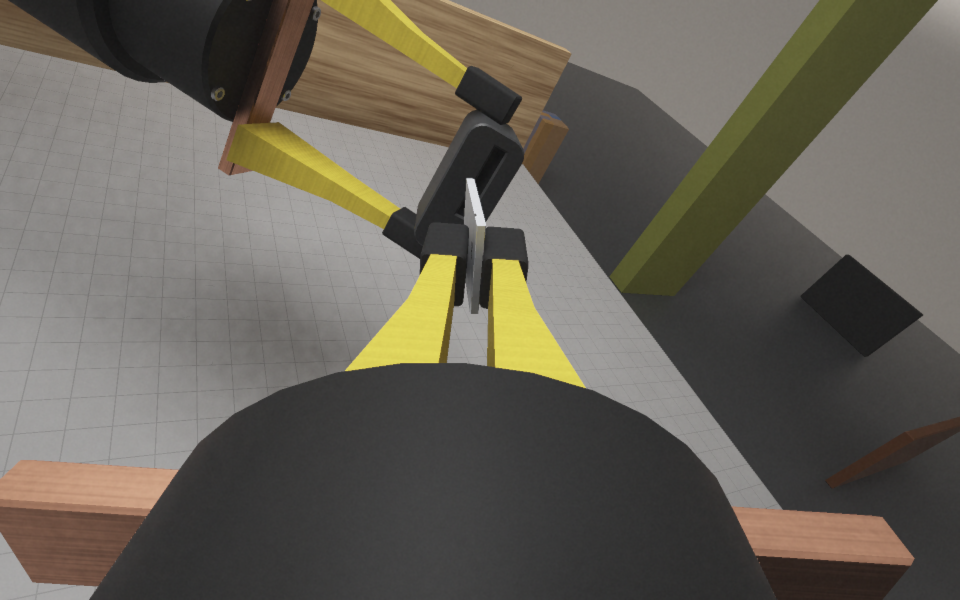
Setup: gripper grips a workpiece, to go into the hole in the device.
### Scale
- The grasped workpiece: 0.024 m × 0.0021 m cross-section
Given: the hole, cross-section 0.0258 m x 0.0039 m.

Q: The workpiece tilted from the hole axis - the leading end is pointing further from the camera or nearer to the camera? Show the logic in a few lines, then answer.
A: Leading end at (467, 218)
30 mm back along its center line: (476, 268)
If it were straight, that would be at (472, 266)
The difference has a component of 2.9 px further from the camera
At about 3.72 px/mm, that's 2.9 / 3.72 = 0.8 mm
Its back end leans asin(0.8 / 30) = 2° that way, so its leading end points nearer to the camera
Final answer: nearer
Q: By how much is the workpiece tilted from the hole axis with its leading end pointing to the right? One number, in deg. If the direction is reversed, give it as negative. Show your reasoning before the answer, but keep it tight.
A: Leading end at (467, 218)
30 mm back along its center line: (476, 268)
If it were straight, that would be at (472, 266)
The difference has a component of 4.4 px to the right
At about 4.19 px/mm, that's 4.4 / 4.19 = 1.1 mm
Its back end leans asin(1.1 / 30) = 2° that way, so its leading end points to the left
Final answer: -2
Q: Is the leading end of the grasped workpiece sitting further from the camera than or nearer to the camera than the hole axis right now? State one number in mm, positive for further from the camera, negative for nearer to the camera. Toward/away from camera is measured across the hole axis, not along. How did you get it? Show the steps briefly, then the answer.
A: Leading end at (467, 218), hole at (480, 184)
Gap along the axis ≈ 25.3 mm
Pushed straight in, it lands at (464, 190)
Its miss has a component of 3.4 px further from the camera
Scale that way ≈ 2.92 px/mm
Offset = 3.4 / 2.92 = 1.2 mm
Final answer: 1.2
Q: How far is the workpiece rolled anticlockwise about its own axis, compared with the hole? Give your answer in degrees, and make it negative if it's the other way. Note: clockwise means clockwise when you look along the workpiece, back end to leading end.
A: 26
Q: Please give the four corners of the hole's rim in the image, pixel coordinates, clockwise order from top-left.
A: (495, 147), (505, 153), (466, 219), (456, 214)
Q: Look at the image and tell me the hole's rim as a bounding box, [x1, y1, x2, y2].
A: [456, 147, 505, 219]
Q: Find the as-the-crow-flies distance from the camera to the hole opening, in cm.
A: 16.9 cm
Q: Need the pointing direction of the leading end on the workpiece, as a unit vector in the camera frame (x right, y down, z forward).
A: [-0.10, -0.53, 0.84]
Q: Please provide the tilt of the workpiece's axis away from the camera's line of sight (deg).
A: 23
